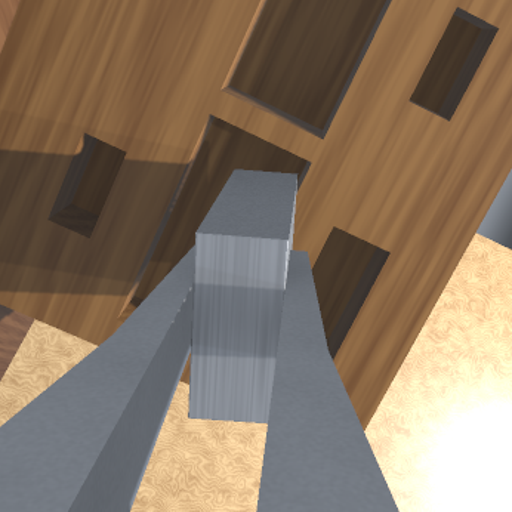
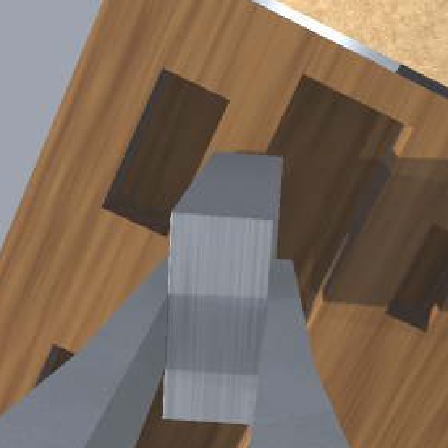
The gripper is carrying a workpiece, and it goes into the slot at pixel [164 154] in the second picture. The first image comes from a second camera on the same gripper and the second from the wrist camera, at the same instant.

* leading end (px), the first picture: (262, 238)
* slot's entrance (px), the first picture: (331, 297)
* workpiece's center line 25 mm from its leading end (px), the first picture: (254, 267)
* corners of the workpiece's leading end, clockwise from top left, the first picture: (234, 168), (297, 173), (288, 304), (227, 299)
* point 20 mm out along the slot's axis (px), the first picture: (333, 325)
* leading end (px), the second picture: (243, 227)
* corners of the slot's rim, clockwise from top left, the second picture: (162, 67), (229, 100), (166, 237), (101, 207)
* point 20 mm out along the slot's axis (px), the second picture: (149, 169)
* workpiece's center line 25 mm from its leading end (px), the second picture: (235, 256)
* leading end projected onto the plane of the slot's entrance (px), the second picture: (244, 225)
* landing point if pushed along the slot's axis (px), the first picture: (262, 236)

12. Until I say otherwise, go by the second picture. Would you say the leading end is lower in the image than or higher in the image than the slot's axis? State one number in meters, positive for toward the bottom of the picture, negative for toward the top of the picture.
0.0193

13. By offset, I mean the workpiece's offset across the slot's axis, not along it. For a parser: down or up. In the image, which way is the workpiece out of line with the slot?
down

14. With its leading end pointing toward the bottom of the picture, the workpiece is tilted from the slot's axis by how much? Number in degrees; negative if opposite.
0

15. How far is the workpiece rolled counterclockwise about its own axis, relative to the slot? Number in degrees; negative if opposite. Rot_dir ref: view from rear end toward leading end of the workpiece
21

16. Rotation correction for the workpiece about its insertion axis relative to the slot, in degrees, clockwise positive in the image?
+21
